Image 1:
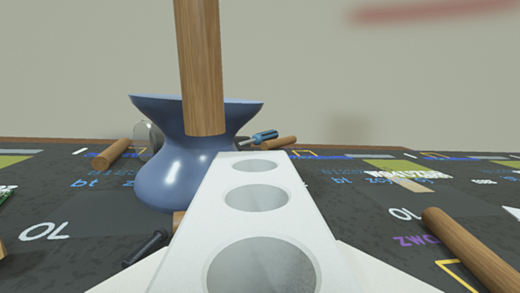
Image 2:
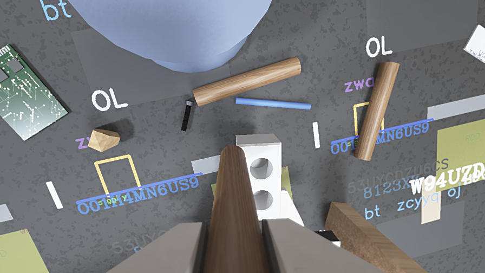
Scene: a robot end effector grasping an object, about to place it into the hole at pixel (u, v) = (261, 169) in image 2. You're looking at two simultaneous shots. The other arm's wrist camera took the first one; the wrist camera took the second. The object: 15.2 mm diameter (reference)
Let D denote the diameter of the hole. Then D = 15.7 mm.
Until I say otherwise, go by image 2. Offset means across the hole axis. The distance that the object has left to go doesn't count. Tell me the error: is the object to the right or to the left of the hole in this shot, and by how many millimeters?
To the left, 16.2 millimeters
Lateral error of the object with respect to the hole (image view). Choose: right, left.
Left
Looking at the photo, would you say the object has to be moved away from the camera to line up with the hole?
Yes
